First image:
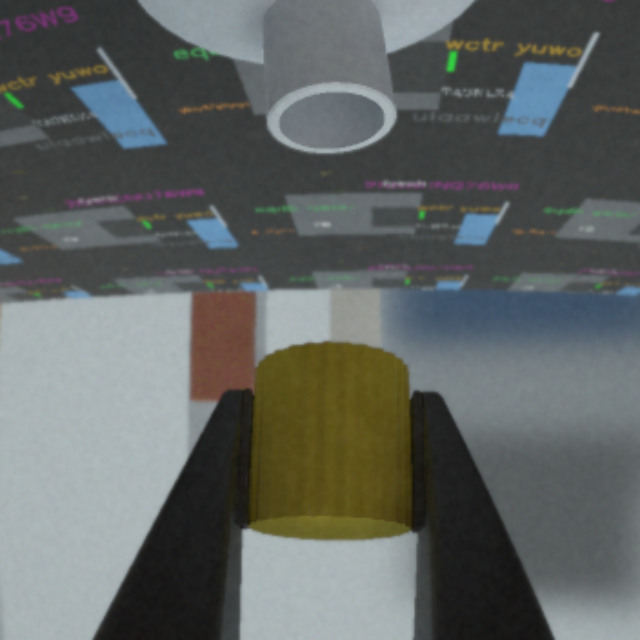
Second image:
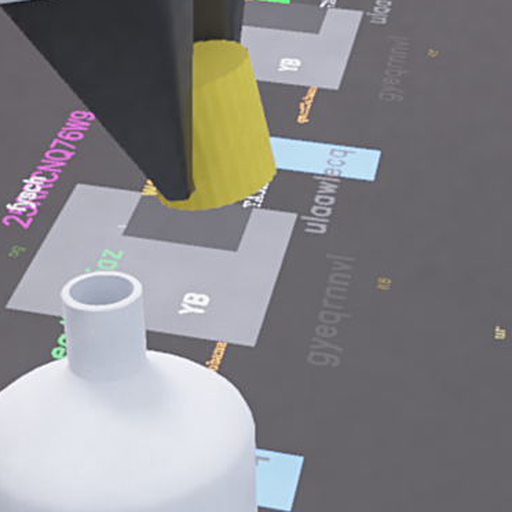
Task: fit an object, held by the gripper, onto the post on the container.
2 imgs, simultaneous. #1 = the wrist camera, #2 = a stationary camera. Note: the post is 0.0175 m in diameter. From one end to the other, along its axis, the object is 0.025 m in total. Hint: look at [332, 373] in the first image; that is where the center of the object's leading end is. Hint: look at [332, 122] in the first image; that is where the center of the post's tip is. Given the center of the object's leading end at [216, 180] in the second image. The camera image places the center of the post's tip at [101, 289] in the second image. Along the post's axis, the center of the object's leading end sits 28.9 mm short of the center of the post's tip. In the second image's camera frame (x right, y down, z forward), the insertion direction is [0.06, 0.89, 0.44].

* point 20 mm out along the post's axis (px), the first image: [344, 257]
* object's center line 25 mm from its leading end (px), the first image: [329, 528]
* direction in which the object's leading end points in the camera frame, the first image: [0.04, -0.95, 0.31]
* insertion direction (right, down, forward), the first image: [-0.04, -0.99, 0.14]
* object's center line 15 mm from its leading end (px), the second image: [198, 113]
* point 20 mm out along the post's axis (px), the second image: [94, 206]
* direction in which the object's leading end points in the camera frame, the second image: [0.26, 0.86, 0.44]
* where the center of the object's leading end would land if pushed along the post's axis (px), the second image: [222, 306]
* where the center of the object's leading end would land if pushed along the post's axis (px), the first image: [321, 209]

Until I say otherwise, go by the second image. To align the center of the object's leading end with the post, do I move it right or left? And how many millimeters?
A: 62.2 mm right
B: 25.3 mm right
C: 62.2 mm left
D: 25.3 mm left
D

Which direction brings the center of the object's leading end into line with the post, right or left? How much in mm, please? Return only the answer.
left, 25.3 mm

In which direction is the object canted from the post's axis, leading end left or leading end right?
right

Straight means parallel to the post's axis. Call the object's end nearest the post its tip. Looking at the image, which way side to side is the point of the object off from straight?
Right

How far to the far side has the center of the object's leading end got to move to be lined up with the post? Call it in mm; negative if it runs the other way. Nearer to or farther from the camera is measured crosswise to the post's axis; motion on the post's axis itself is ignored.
10.8

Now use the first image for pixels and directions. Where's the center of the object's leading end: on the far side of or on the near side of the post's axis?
far side
